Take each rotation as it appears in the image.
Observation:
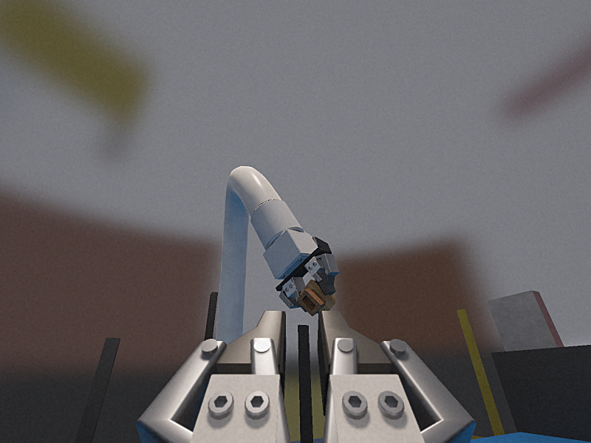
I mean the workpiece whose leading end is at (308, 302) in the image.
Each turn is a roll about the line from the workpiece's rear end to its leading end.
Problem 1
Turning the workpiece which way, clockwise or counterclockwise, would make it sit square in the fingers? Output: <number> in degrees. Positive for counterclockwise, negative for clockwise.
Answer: -10
